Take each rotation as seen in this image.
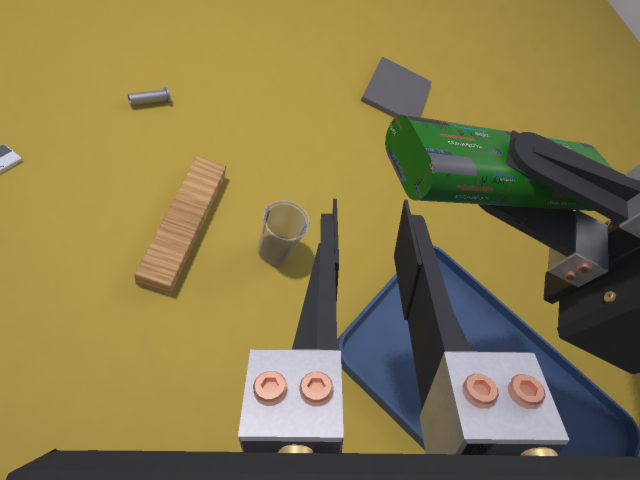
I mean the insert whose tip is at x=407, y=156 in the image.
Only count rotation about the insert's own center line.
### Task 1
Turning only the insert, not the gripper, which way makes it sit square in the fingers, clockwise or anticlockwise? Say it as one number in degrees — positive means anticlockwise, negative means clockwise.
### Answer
-7.6

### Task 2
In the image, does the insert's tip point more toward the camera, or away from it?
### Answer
Toward

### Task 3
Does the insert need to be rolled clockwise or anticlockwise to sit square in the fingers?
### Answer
Clockwise
